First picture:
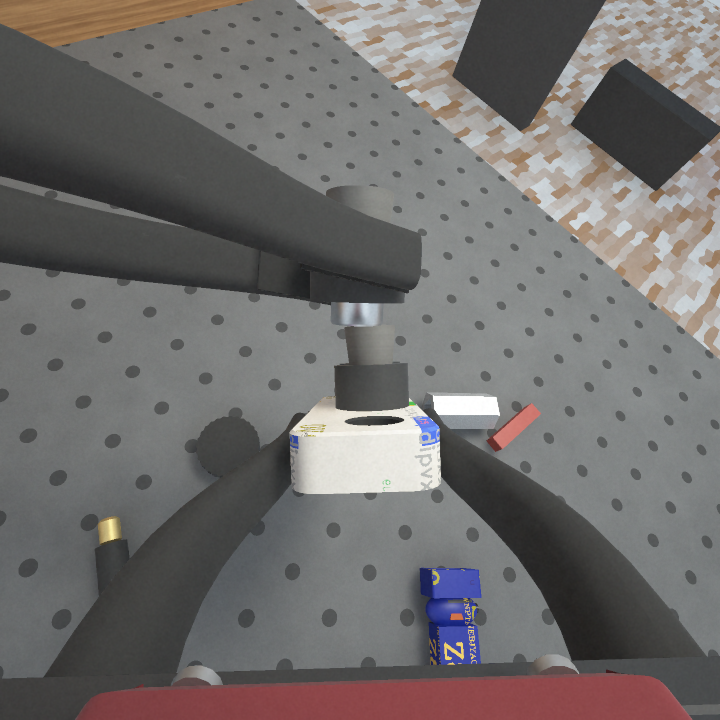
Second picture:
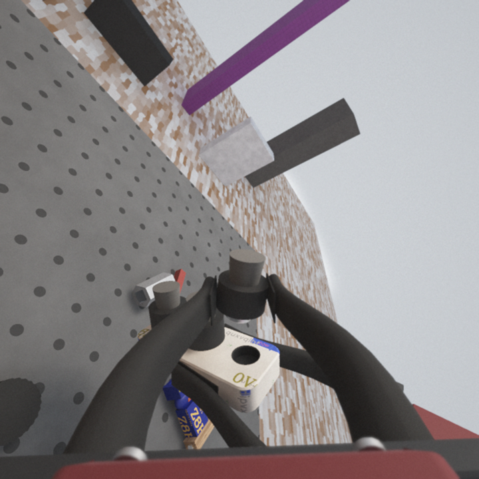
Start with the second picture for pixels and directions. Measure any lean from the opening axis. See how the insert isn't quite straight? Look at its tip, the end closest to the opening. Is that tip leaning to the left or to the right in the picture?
Left
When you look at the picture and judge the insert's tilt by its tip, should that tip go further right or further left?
The tip should go further right.
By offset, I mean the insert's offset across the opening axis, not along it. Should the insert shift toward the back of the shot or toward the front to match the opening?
Toward the back
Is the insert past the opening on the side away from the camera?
No
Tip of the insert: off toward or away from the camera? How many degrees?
Away, 2°
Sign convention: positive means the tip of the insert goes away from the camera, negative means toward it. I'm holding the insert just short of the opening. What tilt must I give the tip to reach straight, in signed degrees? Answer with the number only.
-2
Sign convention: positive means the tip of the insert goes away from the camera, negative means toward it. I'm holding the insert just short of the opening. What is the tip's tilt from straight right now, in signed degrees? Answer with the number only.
2
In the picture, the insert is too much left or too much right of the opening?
Too much left
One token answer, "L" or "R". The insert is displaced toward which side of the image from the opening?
L
